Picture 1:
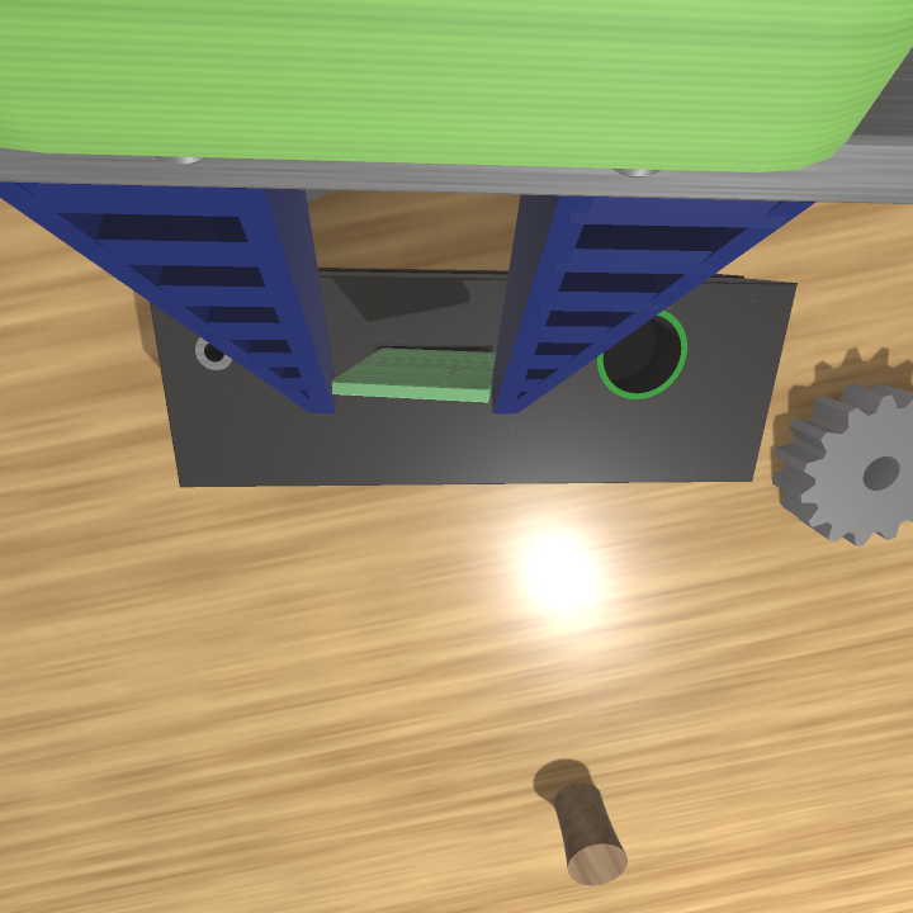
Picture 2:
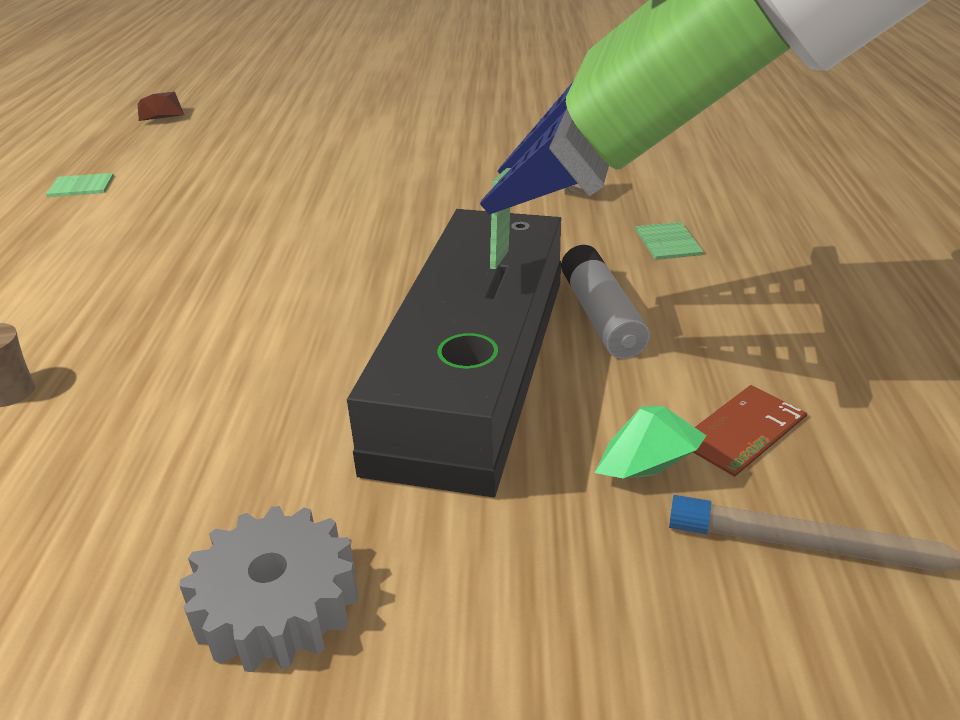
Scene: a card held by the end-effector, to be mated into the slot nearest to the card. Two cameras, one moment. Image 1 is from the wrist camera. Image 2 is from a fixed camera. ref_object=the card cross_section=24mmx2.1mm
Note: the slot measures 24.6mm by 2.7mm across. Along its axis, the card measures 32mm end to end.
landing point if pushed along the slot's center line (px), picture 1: [438, 347]
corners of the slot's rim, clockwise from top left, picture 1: [377, 346], [489, 347], [489, 359], [377, 359]
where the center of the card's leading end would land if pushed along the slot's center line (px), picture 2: [499, 282]
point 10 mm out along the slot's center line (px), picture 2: [496, 258]
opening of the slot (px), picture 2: [497, 281]
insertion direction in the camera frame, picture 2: [0.02, 0.81, 0.59]
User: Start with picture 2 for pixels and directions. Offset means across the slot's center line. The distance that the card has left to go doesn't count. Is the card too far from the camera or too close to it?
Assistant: Too close to the camera, by 1 mm.
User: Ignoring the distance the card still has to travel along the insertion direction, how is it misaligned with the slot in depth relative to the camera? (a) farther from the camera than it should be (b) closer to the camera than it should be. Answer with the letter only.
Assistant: b
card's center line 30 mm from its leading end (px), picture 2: [502, 179]
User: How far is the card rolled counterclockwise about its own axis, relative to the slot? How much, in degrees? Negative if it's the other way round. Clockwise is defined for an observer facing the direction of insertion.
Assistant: 0.0
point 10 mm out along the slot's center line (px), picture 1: [436, 361]
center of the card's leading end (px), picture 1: [440, 355]
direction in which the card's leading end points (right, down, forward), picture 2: [-0.03, 0.91, 0.42]
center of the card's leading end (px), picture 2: [499, 259]
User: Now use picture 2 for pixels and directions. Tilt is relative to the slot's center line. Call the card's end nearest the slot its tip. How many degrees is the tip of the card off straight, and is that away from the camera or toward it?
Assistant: 11.7°, toward the camera
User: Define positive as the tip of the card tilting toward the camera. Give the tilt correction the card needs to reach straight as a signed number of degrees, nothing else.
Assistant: -11.7
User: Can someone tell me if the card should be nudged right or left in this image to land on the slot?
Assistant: It should be nudged left.
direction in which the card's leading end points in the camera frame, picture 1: [0.14, -0.35, 0.93]
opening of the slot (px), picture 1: [433, 353]
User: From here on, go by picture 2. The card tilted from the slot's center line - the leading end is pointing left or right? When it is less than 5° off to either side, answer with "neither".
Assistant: neither
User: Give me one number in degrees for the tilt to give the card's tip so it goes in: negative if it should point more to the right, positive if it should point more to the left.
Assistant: -2.8°
